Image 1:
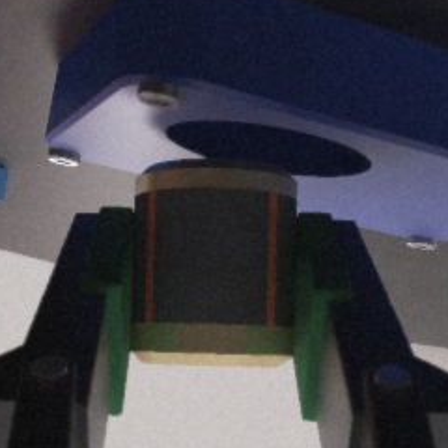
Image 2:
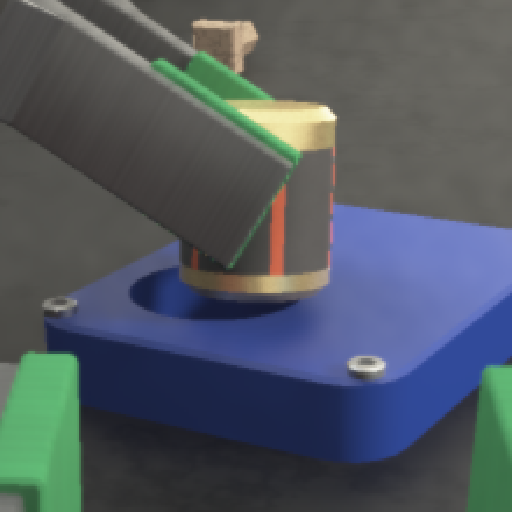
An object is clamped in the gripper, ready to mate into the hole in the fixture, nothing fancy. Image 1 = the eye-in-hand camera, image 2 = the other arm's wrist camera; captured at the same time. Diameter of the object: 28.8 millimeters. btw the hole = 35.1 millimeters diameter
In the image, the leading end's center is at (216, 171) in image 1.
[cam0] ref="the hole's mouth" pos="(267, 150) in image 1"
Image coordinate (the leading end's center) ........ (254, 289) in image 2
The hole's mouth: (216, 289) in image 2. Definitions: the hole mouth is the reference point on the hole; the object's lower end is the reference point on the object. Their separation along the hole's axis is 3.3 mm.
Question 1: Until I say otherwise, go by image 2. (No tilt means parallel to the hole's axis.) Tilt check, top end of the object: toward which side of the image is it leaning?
Right
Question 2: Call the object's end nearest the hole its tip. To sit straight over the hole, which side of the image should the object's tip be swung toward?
Right
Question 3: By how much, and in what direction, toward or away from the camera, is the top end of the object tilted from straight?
8° away from the camera
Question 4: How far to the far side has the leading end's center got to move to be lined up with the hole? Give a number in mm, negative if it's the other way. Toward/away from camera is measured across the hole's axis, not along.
9
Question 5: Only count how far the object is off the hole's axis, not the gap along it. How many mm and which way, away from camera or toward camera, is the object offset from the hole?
9 mm toward the camera.
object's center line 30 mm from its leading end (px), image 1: (211, 340)
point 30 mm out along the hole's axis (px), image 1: (236, 326)
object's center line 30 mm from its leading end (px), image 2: (258, 128)
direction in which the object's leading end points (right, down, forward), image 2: [-0.02, 0.94, 0.33]
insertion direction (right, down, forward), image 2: [0.01, 0.88, 0.47]
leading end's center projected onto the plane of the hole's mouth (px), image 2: (254, 305)
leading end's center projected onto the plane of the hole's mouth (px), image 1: (219, 153)
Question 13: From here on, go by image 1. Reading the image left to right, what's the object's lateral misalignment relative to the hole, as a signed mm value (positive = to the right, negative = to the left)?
-8 mm
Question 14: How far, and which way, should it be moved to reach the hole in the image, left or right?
8 mm right
